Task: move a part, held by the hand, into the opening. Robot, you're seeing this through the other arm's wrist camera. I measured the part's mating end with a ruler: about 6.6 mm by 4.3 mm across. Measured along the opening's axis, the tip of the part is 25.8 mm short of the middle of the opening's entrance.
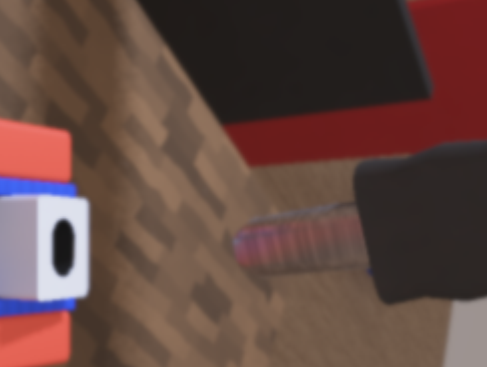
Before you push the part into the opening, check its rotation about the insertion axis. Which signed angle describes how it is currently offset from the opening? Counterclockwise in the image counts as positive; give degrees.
+13°
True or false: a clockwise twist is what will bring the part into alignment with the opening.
True
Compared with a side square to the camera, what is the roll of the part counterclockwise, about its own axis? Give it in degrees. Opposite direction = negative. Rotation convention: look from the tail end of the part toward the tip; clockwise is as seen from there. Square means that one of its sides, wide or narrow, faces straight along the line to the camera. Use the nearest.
+10
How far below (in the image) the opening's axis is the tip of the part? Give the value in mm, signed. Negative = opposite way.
+0.1
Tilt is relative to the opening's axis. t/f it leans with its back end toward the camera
true
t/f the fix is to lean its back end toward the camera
false
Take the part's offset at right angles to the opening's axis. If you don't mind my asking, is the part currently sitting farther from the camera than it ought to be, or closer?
closer
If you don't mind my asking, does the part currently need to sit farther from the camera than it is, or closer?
farther
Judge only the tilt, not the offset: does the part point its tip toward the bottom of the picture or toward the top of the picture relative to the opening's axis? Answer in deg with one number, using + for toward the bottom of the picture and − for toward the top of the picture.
+6
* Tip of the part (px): (242, 250)
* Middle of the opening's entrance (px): (63, 247)
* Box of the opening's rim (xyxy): [51, 219, 75, 276]
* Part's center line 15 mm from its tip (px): (364, 234)
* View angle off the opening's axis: 54 deg
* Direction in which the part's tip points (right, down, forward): [-0.70, 0.10, 0.70]
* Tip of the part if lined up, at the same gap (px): (249, 249)
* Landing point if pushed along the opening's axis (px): (53, 248)
